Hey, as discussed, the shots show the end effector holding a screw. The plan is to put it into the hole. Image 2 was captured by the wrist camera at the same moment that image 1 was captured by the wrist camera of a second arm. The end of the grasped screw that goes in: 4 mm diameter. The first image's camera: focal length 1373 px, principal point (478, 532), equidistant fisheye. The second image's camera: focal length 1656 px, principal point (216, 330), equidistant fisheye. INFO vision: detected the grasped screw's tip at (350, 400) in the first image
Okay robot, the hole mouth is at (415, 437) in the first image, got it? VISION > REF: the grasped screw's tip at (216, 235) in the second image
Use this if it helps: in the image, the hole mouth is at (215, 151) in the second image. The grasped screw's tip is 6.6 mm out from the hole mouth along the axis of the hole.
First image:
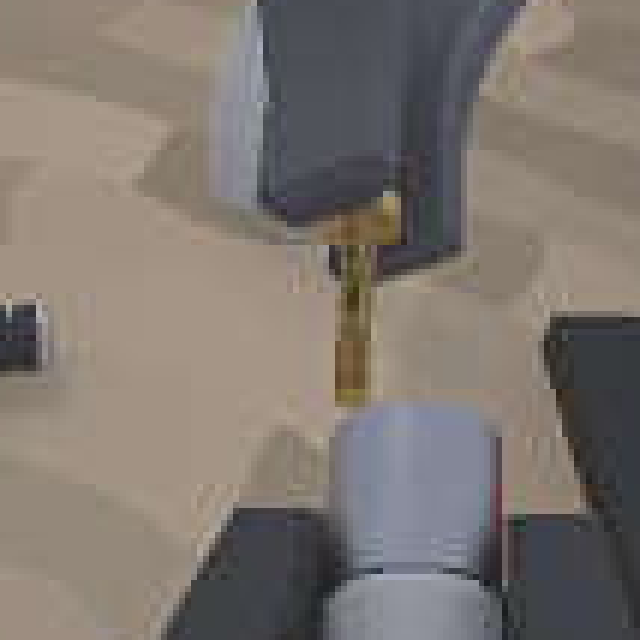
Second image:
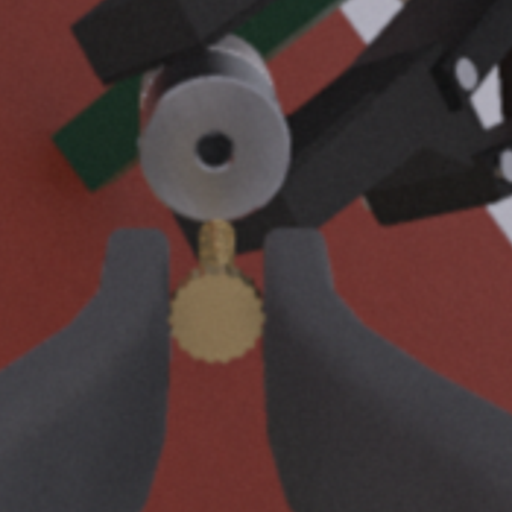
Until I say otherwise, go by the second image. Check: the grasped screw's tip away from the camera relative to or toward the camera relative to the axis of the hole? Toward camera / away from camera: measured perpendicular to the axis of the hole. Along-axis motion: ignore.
away
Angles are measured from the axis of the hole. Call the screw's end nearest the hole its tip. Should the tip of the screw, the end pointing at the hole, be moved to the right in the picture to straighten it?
No
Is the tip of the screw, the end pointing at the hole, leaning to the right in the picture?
Yes
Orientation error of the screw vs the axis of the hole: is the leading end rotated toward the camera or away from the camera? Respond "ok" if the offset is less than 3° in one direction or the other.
ok
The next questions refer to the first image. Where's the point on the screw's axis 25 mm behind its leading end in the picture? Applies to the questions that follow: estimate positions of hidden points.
(360, 219)
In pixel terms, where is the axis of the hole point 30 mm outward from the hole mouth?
(421, 204)
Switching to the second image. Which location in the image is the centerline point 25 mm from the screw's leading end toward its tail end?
(216, 311)
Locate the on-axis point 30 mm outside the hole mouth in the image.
(226, 222)
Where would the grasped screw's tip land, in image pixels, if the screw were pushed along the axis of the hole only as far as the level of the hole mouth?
(214, 218)
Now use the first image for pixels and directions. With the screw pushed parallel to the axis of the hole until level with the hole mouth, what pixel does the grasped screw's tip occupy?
(348, 454)
